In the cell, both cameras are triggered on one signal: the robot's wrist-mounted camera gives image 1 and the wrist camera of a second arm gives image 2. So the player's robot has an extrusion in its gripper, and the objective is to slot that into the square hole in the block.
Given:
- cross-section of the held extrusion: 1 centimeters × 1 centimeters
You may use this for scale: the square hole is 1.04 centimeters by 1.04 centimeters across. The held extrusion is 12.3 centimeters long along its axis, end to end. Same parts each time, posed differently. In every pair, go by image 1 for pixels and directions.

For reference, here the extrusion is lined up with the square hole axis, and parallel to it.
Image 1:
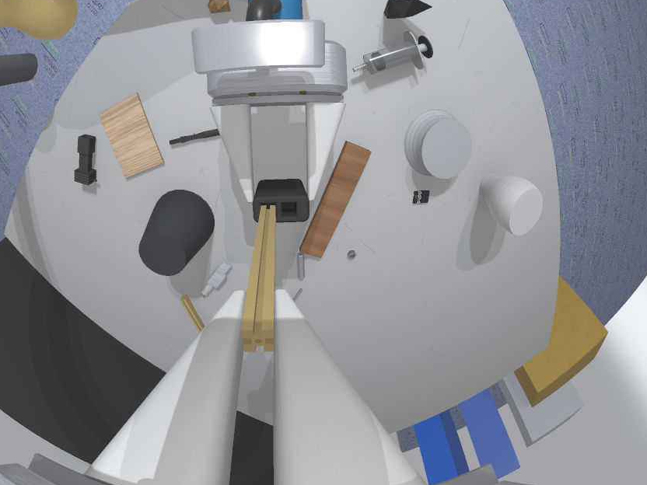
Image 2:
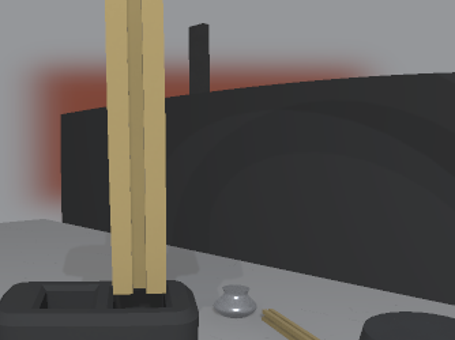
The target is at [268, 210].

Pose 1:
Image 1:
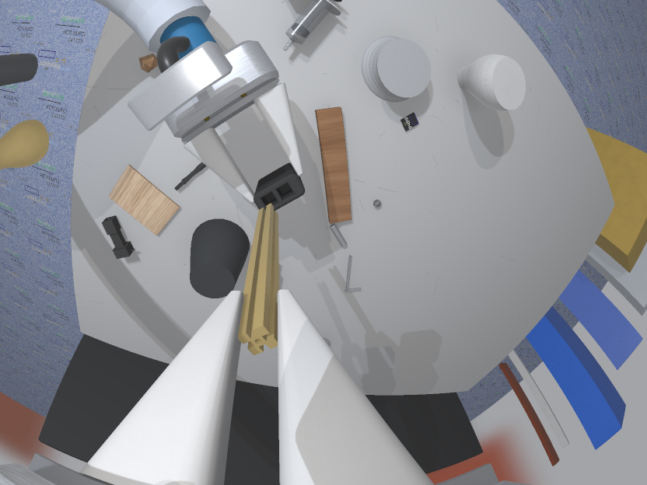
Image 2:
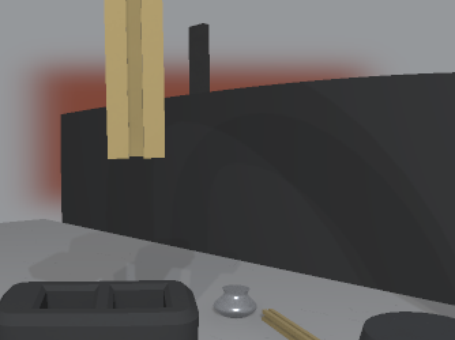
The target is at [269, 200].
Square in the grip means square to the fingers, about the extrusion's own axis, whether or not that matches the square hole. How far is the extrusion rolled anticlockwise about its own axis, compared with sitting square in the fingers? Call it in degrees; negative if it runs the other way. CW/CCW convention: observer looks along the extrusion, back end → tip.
29
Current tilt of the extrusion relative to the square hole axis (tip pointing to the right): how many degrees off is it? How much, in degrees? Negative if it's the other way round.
0
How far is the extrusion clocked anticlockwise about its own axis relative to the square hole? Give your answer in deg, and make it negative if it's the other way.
0

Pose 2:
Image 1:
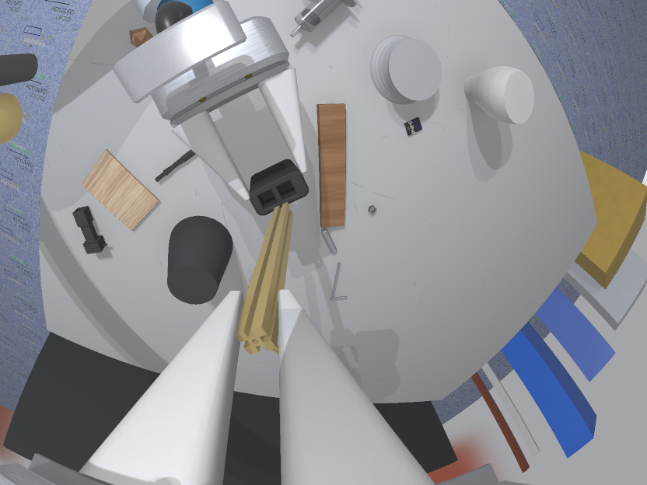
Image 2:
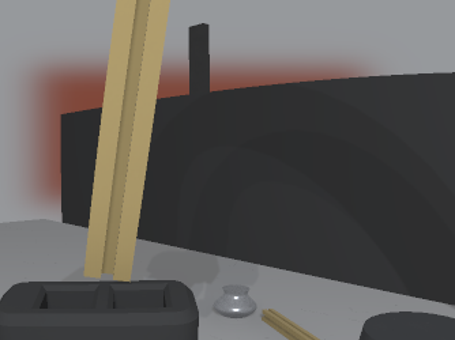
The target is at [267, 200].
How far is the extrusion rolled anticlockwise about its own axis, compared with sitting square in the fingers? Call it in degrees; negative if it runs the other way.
24
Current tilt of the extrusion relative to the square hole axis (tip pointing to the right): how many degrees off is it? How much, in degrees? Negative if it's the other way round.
9
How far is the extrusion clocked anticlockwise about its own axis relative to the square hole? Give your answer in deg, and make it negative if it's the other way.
0

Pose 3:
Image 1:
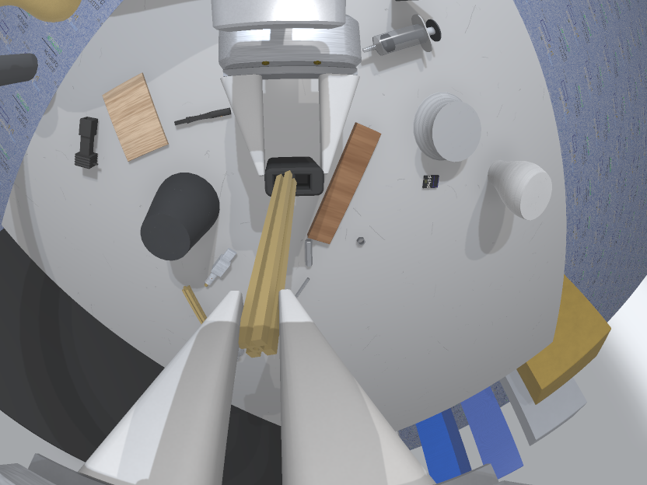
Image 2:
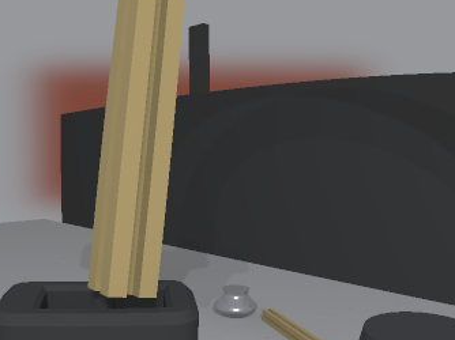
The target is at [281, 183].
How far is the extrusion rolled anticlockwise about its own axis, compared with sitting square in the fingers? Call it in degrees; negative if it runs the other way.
27
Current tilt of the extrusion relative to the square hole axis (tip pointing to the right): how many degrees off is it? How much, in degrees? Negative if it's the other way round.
6
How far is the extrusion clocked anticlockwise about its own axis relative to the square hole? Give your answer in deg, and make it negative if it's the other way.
26

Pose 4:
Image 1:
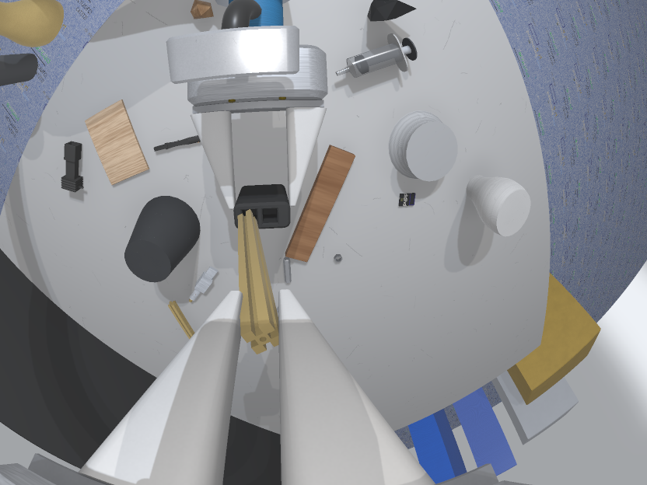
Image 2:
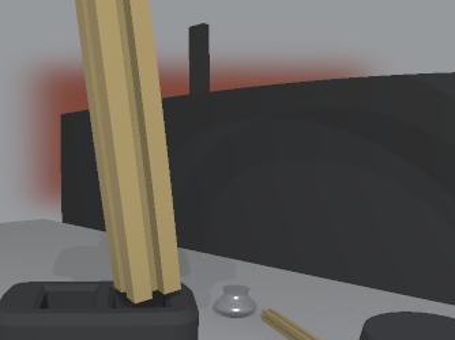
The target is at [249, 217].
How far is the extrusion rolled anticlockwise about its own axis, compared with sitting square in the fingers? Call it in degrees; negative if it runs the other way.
25
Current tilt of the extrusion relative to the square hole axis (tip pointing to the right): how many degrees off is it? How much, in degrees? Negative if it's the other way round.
-5
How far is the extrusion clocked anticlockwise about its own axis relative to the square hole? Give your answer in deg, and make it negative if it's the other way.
25

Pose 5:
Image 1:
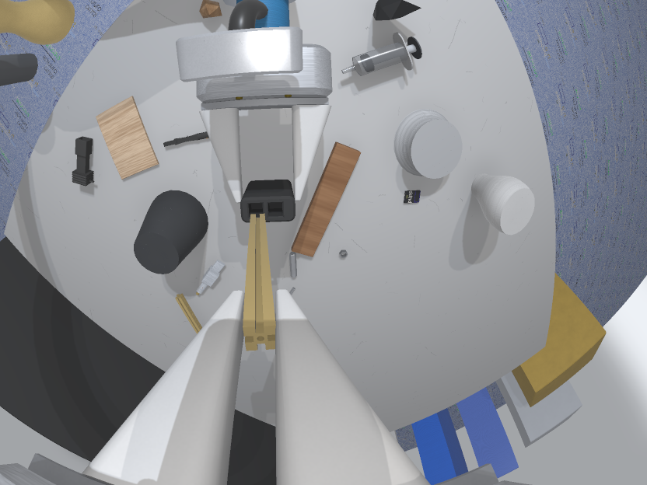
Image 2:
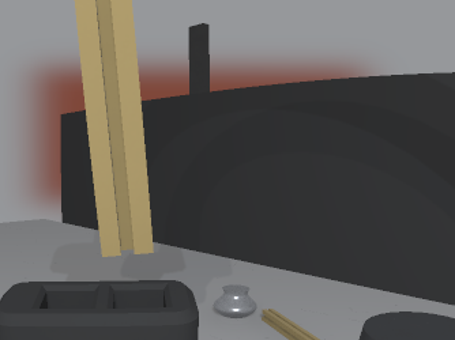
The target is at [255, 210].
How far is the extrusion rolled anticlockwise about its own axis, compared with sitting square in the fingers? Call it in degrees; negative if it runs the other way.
0
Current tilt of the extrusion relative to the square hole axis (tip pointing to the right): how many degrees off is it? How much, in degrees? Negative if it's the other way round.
-3
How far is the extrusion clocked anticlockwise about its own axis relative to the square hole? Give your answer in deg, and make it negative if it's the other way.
0
